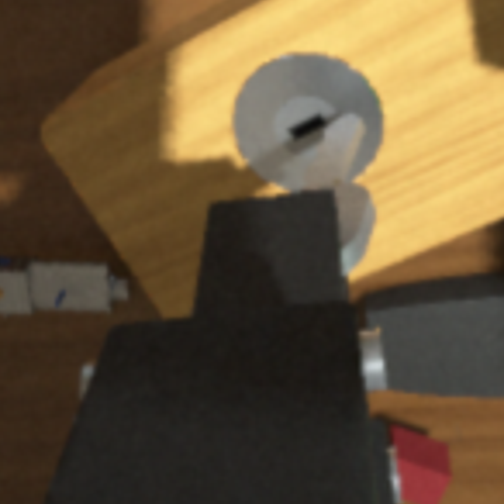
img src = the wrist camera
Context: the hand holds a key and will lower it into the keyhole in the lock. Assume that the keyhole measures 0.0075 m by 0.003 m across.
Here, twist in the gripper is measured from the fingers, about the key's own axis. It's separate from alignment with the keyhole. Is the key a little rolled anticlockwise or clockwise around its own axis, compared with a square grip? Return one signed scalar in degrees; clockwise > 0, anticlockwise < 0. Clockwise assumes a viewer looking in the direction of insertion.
-14.5

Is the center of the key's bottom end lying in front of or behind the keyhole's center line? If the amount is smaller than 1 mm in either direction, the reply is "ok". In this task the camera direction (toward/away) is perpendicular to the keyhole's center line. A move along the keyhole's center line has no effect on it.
in front

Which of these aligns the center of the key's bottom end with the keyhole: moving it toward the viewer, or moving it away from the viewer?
away

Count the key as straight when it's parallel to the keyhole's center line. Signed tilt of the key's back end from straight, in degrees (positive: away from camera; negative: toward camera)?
+4.5°

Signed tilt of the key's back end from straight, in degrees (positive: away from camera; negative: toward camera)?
+4.5°

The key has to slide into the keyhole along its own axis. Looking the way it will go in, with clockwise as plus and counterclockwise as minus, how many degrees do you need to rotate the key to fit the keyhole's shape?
-9.6°

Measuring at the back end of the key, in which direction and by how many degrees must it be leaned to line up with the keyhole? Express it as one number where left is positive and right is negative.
-8.2°

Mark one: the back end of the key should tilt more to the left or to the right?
right
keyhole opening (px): (307, 126)
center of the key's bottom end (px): (348, 121)
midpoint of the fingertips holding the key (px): (280, 244)
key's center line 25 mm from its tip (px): (318, 187)
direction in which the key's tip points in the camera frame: [0.27, -0.37, 0.89]
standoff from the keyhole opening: 5.8 mm
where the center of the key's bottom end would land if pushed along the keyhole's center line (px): (349, 109)
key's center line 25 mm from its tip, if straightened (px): (342, 181)
